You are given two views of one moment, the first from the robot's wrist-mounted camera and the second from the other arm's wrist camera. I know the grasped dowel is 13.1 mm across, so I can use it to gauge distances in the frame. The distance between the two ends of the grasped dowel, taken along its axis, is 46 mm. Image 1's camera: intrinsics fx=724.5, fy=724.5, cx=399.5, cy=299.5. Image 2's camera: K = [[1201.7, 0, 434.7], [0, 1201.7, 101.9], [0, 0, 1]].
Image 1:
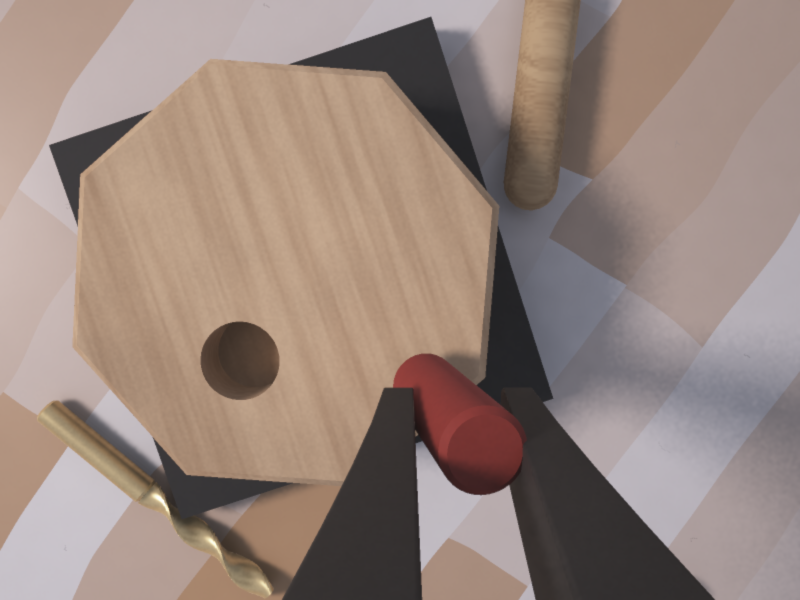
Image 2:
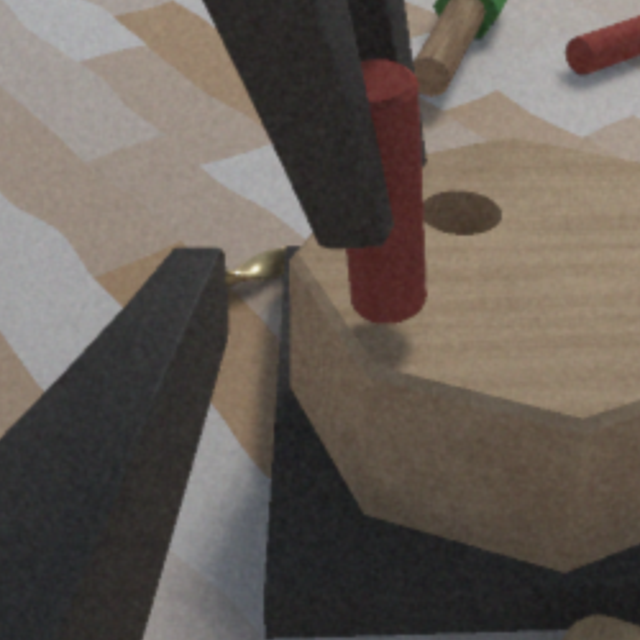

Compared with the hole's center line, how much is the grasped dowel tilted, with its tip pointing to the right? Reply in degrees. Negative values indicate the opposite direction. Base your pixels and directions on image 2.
4
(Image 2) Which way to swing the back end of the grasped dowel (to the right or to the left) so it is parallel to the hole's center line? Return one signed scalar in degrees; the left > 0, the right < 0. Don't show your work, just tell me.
-4
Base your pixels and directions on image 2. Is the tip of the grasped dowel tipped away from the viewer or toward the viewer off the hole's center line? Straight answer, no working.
away
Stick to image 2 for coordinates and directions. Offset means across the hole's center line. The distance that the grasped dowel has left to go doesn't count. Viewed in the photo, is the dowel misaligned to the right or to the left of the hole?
Left
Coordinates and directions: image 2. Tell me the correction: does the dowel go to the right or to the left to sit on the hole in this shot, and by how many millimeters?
To the right, 12.4 millimeters
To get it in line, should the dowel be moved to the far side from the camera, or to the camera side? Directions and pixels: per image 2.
To the far side from the camera, 36.4 mm.
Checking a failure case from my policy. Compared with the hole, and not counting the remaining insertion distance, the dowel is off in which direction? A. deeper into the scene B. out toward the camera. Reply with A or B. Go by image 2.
B
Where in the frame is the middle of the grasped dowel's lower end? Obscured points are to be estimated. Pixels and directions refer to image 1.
(424, 384)
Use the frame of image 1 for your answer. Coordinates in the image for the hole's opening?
(240, 360)
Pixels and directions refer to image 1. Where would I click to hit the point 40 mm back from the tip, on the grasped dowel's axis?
(474, 441)
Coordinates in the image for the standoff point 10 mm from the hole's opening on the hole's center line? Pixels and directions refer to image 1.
(228, 368)
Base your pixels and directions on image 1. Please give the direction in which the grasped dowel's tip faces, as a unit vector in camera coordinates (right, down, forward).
[-0.15, -0.10, 0.98]
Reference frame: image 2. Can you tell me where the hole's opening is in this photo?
(460, 212)
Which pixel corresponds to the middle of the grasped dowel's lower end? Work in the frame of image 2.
(389, 300)
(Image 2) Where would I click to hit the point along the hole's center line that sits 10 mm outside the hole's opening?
(463, 169)
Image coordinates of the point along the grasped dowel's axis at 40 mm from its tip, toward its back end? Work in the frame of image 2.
(376, 110)
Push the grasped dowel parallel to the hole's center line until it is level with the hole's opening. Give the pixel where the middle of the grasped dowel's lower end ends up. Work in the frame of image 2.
(388, 322)
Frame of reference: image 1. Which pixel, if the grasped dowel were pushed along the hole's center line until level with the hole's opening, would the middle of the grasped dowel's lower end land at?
(423, 380)
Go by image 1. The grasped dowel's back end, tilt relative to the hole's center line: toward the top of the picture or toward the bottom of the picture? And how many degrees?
down, 2 degrees
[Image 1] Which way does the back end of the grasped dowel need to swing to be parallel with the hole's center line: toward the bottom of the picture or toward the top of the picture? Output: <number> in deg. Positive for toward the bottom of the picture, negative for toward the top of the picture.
-2
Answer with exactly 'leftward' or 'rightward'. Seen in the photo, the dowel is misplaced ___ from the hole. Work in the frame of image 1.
rightward
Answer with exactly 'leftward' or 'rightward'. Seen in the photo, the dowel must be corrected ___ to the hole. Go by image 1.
leftward
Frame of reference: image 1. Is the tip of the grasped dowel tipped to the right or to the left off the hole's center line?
left
